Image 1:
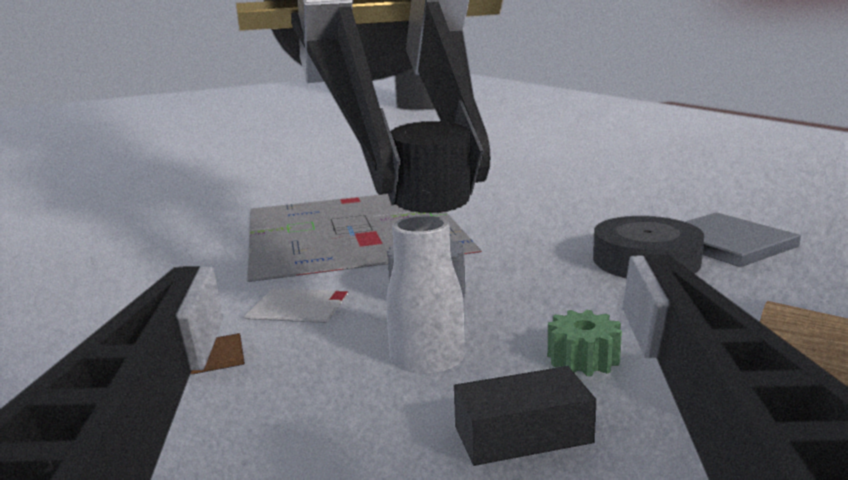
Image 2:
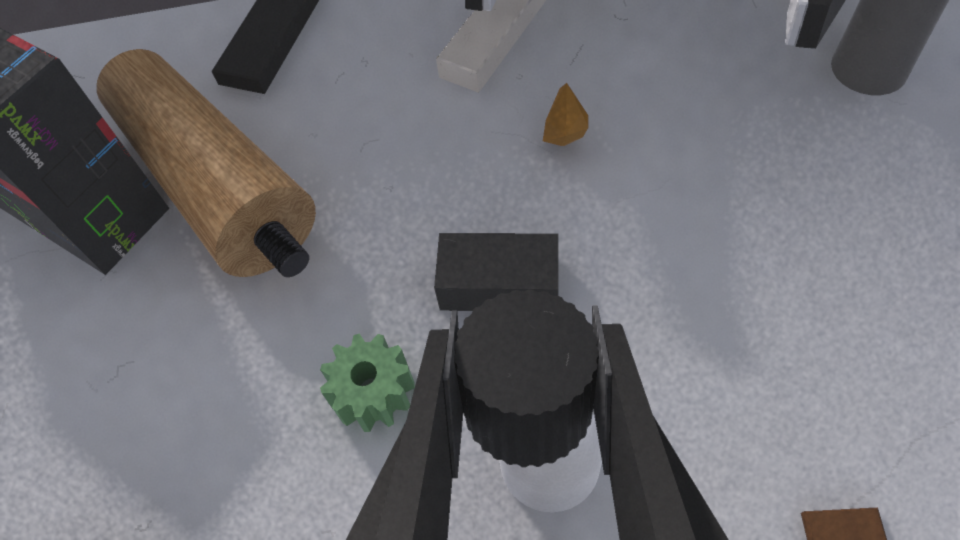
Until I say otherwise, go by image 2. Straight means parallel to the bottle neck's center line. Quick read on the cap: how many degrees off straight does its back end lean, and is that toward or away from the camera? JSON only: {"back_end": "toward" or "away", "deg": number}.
{"back_end": "away", "deg": 7}
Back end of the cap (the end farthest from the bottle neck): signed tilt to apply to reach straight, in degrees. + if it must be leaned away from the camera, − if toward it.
-7°
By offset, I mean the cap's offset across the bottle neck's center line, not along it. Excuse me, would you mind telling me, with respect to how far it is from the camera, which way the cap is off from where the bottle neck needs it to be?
Too near the camera
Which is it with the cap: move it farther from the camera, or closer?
Move it farther from the camera, 4 mm.
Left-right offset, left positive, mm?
5 mm
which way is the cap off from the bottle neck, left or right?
left
